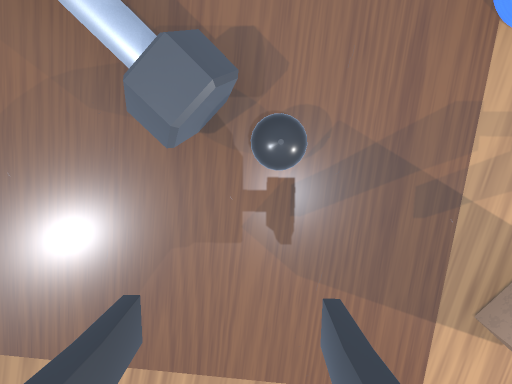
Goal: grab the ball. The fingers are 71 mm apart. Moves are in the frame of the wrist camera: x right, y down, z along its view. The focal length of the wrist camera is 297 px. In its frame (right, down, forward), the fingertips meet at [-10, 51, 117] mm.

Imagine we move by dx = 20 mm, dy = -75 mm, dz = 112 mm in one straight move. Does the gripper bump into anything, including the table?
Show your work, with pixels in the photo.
Path of the gripper's tip: [231, 321] to [269, 159]
Height above the table: 95 mm to -27 mm
After 106 mm, a finger hits the table at [317, 166].
Answer: Yes.

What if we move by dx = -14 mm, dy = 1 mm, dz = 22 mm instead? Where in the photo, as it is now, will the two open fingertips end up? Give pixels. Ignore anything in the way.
[128, 301] and [280, 303]
